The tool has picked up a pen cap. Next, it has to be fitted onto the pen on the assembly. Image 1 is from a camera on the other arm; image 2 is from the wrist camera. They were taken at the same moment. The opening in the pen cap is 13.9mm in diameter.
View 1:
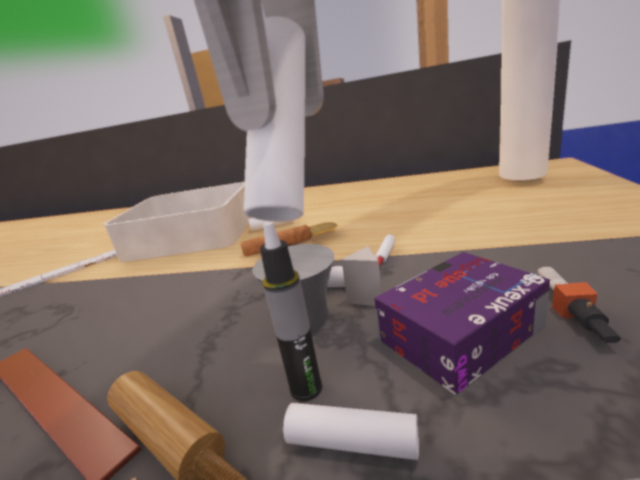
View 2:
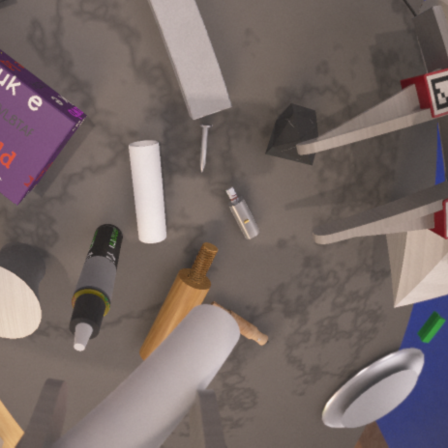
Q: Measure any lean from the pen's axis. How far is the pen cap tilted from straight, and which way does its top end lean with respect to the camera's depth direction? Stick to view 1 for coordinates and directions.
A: 32 degrees, top end away from the camera
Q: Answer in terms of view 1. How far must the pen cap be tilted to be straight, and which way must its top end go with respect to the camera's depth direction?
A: 32 degrees, top end toward the camera
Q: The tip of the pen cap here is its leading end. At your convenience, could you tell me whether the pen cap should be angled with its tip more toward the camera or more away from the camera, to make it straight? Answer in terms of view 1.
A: Away
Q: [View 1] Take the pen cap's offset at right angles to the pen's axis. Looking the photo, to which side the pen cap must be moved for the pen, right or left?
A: Left
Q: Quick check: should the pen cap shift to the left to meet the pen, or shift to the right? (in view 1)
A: It should shift to the left.
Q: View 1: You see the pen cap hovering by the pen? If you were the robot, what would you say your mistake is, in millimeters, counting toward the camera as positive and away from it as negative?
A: +51.2 mm
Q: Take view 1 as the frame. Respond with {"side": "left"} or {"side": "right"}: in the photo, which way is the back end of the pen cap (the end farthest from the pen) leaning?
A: {"side": "right"}
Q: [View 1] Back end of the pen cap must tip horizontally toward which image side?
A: Left
